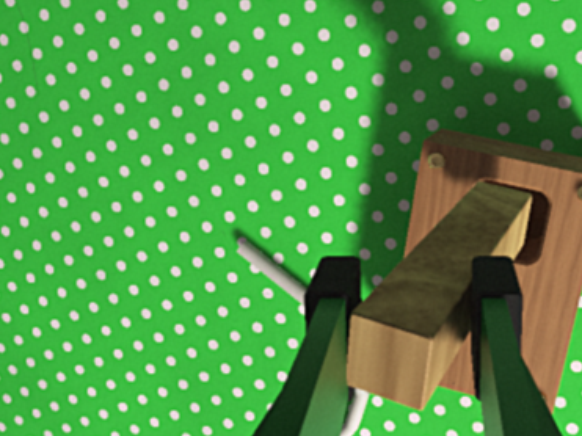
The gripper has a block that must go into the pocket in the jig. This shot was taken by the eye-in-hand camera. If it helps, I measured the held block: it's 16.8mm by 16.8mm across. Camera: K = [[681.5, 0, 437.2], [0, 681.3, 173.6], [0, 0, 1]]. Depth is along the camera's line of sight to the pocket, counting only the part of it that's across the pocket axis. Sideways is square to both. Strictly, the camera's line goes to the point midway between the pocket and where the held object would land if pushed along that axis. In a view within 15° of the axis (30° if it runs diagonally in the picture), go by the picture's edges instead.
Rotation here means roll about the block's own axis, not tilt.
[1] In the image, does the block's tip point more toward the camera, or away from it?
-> away

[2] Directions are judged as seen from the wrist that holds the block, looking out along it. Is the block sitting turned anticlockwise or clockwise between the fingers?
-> clockwise

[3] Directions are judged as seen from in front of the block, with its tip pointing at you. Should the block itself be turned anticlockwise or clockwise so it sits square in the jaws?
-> clockwise
